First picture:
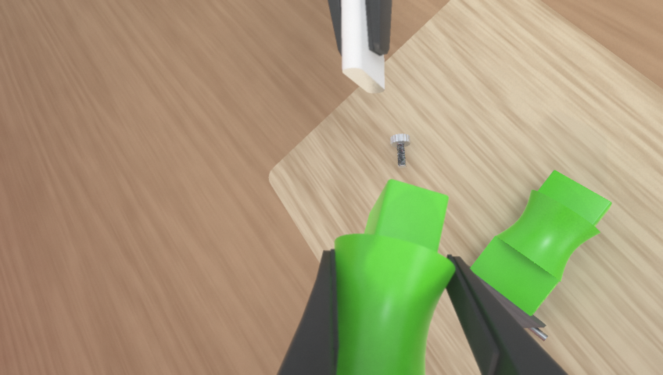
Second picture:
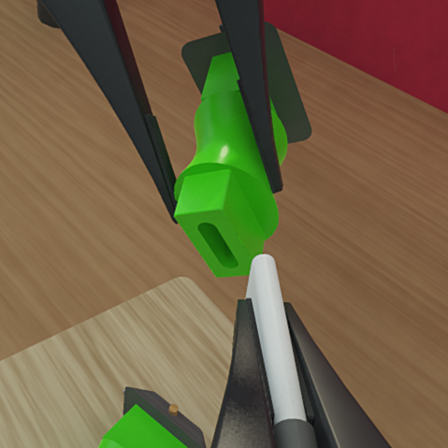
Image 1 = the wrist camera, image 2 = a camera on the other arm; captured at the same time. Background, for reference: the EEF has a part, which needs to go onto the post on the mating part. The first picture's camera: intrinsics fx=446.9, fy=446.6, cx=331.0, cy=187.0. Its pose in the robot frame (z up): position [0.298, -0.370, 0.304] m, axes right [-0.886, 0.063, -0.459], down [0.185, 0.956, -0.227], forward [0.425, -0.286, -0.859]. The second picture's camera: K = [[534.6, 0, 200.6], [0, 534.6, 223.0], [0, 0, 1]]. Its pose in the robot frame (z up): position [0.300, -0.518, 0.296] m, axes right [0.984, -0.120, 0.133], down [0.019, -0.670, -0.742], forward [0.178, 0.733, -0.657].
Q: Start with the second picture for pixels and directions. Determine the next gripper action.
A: Swing the part's rear end 13° left and 18° away from the camera, pivoting on its leading end. Turn it 27° counterclockwise, as seen from its rear end. Move the part 9.5 mm right and 9.8 mm towards the camera. Then guide it straight on.
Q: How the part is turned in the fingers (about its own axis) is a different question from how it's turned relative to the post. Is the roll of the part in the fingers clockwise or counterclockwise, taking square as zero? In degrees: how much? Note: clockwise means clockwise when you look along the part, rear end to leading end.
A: Clockwise, 1°
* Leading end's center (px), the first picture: (404, 205)
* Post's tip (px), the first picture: (364, 81)
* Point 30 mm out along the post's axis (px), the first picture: (366, 187)
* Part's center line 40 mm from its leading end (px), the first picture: (370, 345)
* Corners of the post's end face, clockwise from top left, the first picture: (339, 69), (359, 66), (386, 91), (369, 94)
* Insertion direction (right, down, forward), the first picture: [-0.01, -1.00, 0.10]
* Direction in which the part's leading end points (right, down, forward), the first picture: [0.28, -0.90, 0.33]
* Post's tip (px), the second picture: (257, 292)
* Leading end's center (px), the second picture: (218, 246)
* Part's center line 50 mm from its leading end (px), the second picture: (240, 138)
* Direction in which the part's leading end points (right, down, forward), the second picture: [-0.18, 0.78, -0.60]
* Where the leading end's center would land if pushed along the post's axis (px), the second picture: (223, 324)
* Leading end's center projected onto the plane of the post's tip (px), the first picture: (401, 89)
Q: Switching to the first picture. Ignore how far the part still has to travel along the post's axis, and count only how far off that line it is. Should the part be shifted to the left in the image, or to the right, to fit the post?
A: It should be shifted to the left.
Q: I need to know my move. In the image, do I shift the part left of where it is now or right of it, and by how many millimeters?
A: Left of it, 10.6 mm
